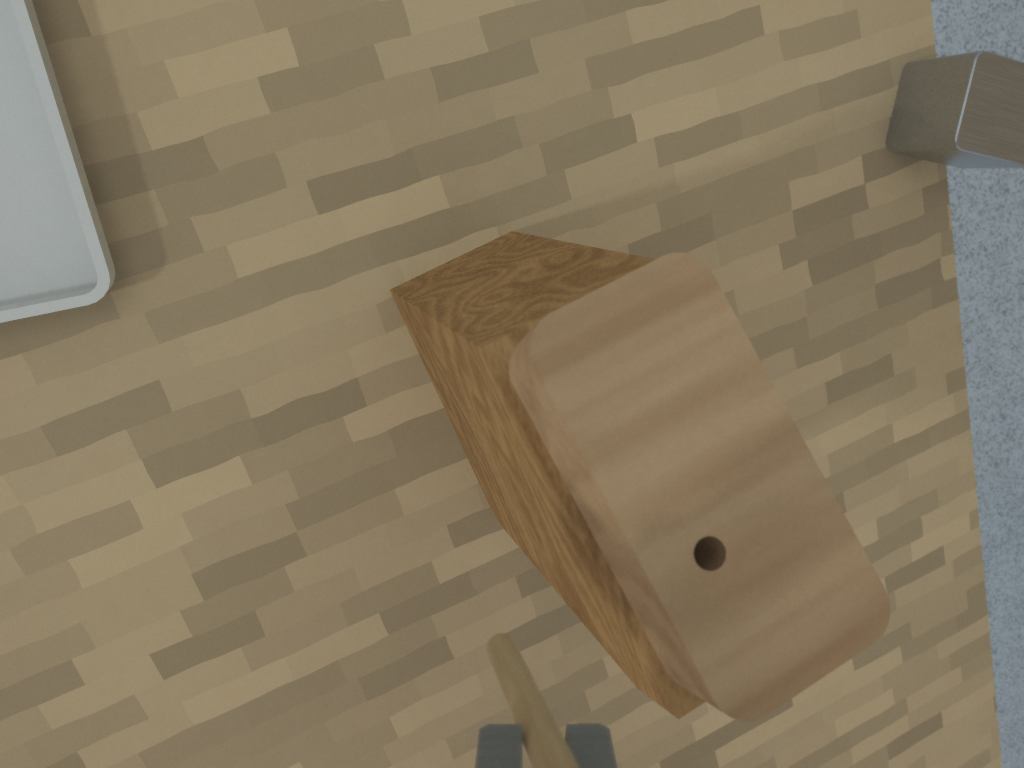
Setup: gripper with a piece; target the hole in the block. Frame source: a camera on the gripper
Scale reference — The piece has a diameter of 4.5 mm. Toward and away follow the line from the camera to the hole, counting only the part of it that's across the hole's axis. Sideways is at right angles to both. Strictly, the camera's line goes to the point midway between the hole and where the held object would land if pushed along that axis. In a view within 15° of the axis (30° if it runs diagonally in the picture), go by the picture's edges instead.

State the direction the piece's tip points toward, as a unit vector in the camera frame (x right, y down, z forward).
[-0.18, -0.05, 0.98]

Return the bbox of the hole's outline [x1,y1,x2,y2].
[693, 536, 726, 570]

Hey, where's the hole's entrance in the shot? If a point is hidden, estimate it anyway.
(709, 553)

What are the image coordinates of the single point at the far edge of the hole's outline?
(724, 560)

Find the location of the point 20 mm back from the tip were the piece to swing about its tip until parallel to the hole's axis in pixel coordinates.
(525, 677)

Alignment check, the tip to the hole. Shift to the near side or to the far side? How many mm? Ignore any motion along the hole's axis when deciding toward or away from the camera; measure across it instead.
far side, 25.2 mm

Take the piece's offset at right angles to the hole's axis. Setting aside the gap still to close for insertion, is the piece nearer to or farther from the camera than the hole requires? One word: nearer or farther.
nearer

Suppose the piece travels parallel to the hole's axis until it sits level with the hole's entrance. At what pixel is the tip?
(500, 646)

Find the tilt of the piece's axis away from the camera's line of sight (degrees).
23.0°

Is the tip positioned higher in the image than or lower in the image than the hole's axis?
lower

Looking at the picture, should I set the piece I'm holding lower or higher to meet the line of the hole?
higher

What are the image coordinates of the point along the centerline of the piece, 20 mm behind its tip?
(527, 706)

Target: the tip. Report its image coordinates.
(501, 647)

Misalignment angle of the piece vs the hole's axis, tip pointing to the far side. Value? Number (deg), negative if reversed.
-5.3

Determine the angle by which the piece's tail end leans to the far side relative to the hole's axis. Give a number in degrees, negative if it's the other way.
5.3

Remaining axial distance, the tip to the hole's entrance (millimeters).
0.6 mm

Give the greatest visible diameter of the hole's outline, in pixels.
35 px

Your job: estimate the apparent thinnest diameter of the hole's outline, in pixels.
32 px

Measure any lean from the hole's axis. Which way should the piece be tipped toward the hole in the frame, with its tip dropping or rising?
dropping

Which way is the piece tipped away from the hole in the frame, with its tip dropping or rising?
rising
